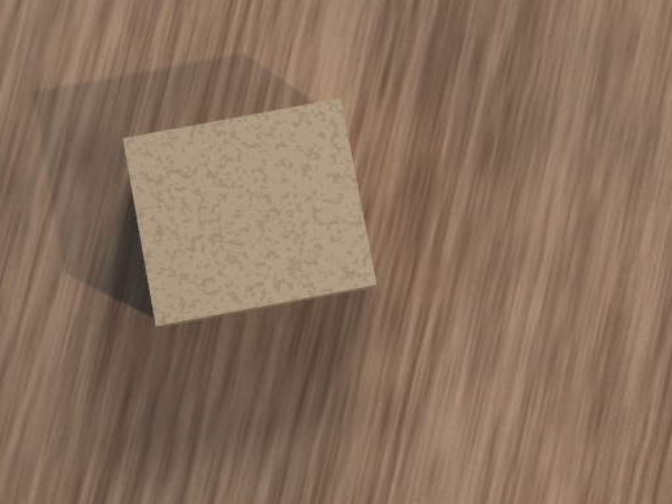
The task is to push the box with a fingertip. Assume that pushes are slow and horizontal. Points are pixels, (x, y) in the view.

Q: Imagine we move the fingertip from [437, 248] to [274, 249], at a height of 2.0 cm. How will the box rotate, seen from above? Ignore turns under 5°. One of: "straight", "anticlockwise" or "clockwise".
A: clockwise
